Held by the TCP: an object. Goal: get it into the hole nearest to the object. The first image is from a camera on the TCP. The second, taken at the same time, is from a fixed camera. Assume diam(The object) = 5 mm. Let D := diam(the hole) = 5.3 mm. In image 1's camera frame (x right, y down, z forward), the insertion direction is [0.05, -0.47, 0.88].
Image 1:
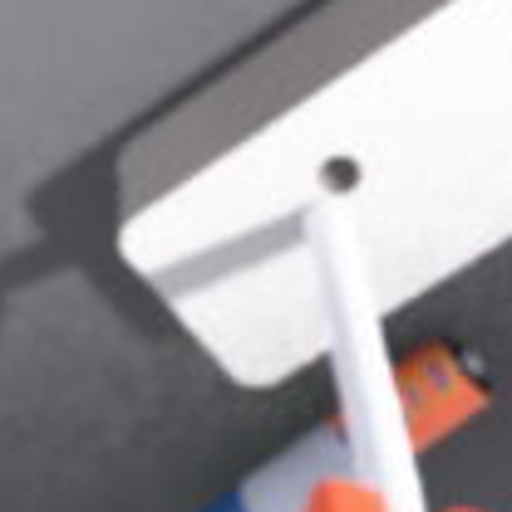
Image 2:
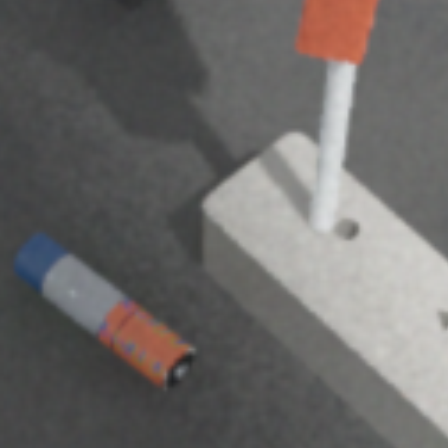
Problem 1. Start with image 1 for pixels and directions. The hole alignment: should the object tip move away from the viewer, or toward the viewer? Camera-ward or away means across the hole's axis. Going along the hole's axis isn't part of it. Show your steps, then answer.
Image 1: tip at (326, 220), hole at (339, 175)
Image 2: tip at (321, 221), hole at (346, 228)
Let g be the gap along the axis, d the offset away from image 1's camera, and s the offset to the right in image 1
s ≈ -2.6 mm
In image 1 it looks 4.8 mm out along the axis: 0.46 g + 0.89 d + 0.01 s = 4.8
In image 2 it looks 1.0 mm out along the axis: 0.57 g - 0.35 d - 0.74 s = 1.0
Solving: g = 1.3 mm, d = 4.8 mm
Final answer: toward
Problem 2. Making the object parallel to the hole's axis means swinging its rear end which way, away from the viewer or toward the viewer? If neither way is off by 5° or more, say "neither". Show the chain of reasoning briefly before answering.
If it were straight, the object would be seen about 29° from end-on
It's seen about 27° from end-on
Its rear end leans 29 - 27 = 2° toward the viewer, so its tip points away from the viewer
Final answer: neither
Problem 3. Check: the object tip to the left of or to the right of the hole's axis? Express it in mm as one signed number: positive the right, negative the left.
-2.6
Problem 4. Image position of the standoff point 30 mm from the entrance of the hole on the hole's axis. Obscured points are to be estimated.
(371, 308)
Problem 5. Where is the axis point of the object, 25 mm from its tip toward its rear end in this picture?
(351, 327)
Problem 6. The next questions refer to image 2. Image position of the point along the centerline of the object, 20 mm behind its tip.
(329, 162)
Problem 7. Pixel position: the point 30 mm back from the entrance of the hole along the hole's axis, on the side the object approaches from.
(356, 139)
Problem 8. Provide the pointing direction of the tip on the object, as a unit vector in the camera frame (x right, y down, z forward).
[0.01, 0.38, 0.93]
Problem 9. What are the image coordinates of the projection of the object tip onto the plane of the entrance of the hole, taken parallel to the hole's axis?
(321, 225)
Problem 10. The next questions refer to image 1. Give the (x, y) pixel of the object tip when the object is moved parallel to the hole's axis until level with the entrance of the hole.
(325, 215)
